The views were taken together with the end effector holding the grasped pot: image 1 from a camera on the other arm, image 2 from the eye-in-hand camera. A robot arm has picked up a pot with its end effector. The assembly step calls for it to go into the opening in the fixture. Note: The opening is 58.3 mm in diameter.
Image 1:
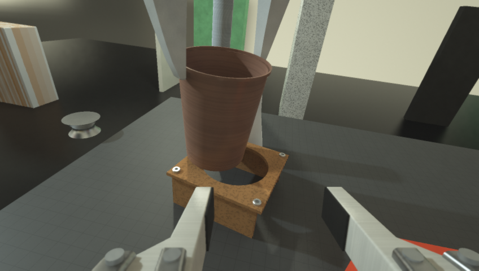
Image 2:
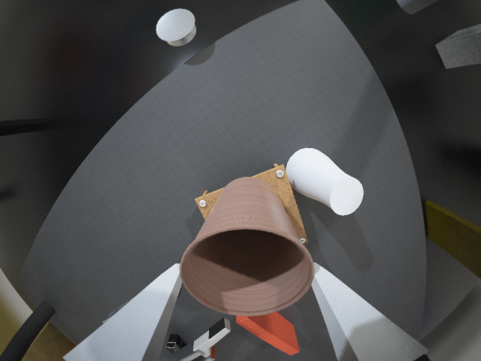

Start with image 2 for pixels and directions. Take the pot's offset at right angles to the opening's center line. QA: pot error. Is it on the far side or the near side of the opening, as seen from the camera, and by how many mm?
Near side, 20.2 mm

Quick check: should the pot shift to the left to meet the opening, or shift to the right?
It should shift to the right.

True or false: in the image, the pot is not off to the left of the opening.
False

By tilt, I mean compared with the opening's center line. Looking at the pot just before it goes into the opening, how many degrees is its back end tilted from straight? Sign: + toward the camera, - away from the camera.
-6°

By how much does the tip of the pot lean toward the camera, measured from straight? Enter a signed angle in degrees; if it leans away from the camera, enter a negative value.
6°

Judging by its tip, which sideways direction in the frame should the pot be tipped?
Left

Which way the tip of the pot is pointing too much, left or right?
It points too much to the right.
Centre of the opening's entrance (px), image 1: (235, 162)
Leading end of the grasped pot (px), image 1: (215, 151)
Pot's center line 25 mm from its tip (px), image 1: (217, 128)
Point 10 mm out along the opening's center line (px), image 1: (236, 153)
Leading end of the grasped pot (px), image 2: (248, 205)
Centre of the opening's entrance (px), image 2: (256, 224)
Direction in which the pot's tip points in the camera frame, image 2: [0.05, -0.35, 0.94]
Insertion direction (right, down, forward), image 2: [0.00, -0.25, 0.97]
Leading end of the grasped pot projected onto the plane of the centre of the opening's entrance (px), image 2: (248, 203)
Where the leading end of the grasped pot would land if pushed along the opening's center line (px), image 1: (215, 155)

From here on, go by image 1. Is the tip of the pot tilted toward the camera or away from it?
away

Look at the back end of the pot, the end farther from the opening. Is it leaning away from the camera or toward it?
Toward it

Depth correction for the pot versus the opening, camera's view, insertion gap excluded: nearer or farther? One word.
nearer

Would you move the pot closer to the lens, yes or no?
Yes
